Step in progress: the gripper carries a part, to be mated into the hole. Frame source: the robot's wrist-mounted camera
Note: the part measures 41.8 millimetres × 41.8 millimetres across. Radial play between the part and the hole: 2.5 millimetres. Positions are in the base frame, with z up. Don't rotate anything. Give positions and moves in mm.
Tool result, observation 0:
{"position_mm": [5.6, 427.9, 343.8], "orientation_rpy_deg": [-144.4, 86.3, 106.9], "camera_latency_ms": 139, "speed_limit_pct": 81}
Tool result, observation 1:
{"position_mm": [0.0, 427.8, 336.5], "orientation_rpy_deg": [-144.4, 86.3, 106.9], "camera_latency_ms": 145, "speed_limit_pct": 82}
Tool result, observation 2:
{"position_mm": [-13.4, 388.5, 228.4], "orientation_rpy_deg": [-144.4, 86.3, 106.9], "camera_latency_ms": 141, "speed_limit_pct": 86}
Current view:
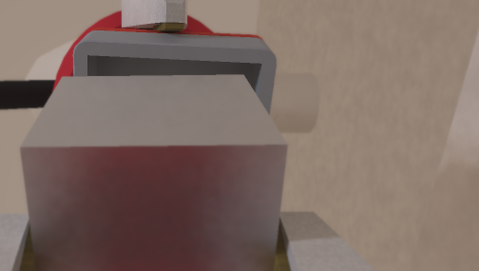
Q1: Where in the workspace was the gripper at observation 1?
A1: [0.0, 427.8, 336.5]

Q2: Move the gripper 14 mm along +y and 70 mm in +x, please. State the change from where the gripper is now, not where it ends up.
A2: [70.0, 14.0, 0.0]
